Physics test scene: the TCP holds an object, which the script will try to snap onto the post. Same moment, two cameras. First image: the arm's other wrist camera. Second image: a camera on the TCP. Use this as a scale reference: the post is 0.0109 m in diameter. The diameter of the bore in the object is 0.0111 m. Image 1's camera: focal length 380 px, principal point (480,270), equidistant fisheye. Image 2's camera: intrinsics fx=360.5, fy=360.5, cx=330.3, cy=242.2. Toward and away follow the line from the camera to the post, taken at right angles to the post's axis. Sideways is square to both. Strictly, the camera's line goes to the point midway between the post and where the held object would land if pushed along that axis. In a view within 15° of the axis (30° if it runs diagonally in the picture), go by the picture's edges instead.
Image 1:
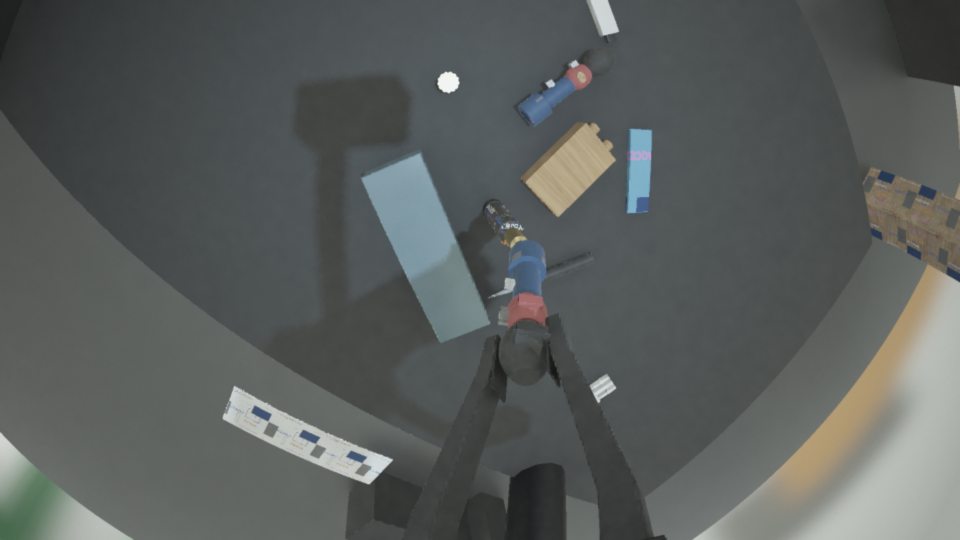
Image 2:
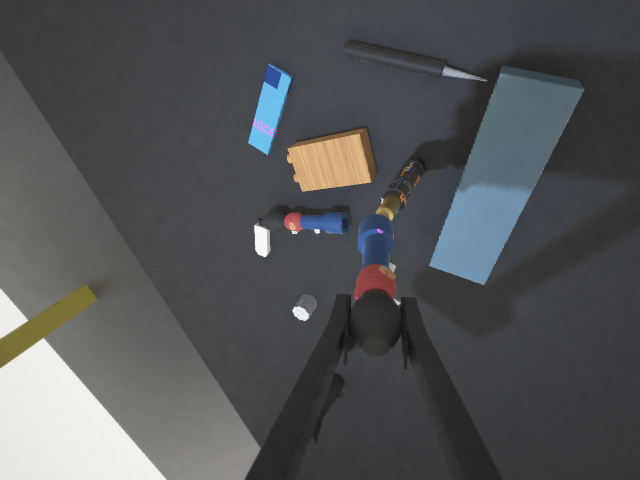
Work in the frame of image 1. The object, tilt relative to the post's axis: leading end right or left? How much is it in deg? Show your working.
Leading end at (527,255)
50 mm back along its center line: (526,313)
If it were straight, that would be at (557,297)
The difference has a component of 28.2 px left
At about 2.21 px/mm, that's 28.2 / 2.21 = 12.8 mm
Its tail end leans asin(12.8 / 50) = 15° that way, so its leading end points right
=> Right, 15°
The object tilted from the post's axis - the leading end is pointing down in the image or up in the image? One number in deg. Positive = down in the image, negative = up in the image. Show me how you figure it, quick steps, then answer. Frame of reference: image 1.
Leading end at (527,255)
50 mm back along its center line: (526,313)
If it were straight, that would be at (557,297)
The difference has a component of 15.7 px down in the image
At about 2.03 px/mm, that's 15.7 / 2.03 = 7.7 mm
Its tail end leans asin(7.7 / 50) = 9° that way, so its leading end points up in the image
=> -9
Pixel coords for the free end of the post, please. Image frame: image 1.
(520,246)
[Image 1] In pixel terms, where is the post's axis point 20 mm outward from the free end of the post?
(529,258)
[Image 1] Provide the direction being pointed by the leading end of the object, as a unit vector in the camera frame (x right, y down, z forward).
[0.11, -0.54, 0.84]
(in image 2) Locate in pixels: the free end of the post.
(383,216)
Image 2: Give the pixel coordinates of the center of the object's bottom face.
(375,228)
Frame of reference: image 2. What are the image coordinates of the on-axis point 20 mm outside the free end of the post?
(373,233)
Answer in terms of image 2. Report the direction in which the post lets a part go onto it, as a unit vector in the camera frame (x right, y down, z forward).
[0.40, -0.51, 0.76]
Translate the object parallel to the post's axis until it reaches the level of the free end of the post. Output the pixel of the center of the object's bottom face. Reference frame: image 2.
(383,216)
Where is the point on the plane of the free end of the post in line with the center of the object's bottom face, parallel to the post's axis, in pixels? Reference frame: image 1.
(520,246)
